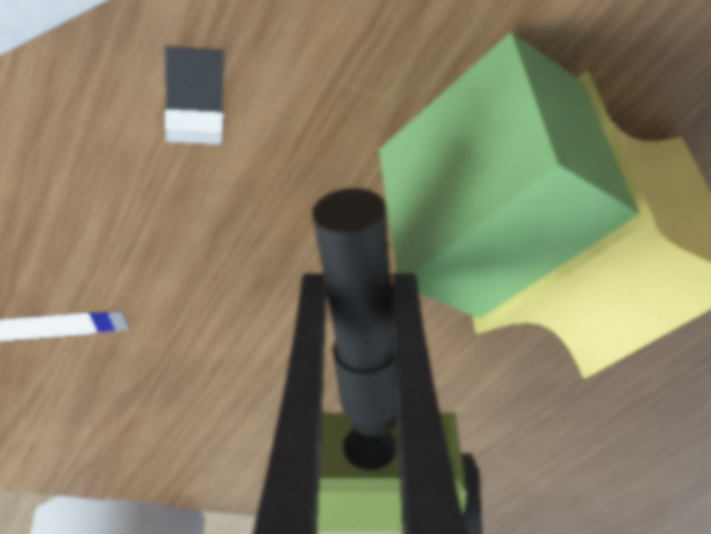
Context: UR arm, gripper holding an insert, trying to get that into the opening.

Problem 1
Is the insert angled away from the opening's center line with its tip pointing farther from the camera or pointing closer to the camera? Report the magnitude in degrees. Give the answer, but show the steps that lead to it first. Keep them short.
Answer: If it were straight, the insert would be seen about 39° from end-on
It's seen about 40° from end-on
Its rear end leans 40 - 39 = 1° farther from the camera, so its tip points closer to the camera
Final answer: 1° closer
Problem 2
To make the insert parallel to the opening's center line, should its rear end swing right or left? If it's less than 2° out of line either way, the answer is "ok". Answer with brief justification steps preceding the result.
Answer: Tip at (374, 416)
50 mm back along its center line: (352, 242)
If it were straight, that would be at (376, 242)
The difference has a component of 23.9 px left
At about 5.19 px/mm, that's 23.9 / 5.19 = 4.6 mm
Its rear end leans asin(4.6 / 50) = 5° that way, so its tip points right
Final answer: Right
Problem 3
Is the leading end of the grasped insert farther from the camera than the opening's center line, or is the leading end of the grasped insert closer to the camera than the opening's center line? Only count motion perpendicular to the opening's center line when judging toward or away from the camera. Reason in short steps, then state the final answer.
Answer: Tip at (374, 416), opening at (369, 446)
Gap along the axis ≈ 8.2 mm
Pushed straight in, it lands at (374, 440)
Its miss has a component of 6.6 px farther from the camera
Scale that way ≈ 3.71 px/mm
Offset = 6.6 / 3.71 = 1.8 mm
Final answer: Farther
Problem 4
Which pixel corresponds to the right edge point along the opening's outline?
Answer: (396, 447)
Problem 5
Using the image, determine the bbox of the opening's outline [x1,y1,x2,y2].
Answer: [343, 424, 396, 469]
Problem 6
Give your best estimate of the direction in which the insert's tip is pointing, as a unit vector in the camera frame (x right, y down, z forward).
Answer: [0.10, 0.85, 0.51]
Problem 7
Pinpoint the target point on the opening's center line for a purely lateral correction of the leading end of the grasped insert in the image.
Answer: (369, 422)
